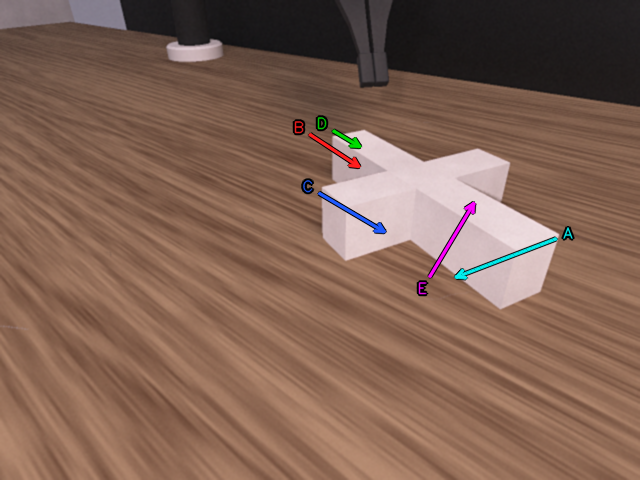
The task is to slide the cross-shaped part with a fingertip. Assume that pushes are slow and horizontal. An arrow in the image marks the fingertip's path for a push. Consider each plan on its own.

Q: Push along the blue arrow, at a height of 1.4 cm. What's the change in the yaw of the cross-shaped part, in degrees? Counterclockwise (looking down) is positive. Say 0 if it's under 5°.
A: 26

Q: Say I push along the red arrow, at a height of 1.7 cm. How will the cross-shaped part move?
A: It slides along with almost no turn.

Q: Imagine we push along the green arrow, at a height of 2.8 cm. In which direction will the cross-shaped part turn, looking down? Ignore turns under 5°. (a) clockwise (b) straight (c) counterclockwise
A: b
